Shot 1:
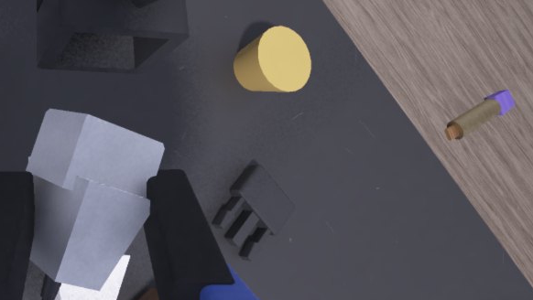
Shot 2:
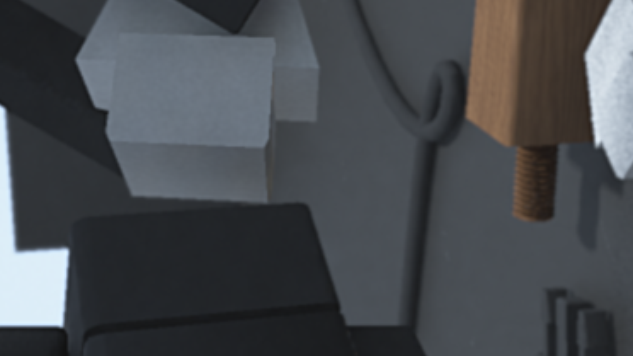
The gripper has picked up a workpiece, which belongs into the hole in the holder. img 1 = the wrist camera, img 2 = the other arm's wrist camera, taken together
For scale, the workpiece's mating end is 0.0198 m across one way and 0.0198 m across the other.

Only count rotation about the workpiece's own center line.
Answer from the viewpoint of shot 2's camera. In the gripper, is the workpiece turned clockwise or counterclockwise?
counterclockwise
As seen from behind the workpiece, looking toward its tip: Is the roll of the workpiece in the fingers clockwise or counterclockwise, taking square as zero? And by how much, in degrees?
clockwise, 28.7 degrees
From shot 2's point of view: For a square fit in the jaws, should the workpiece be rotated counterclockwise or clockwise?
clockwise
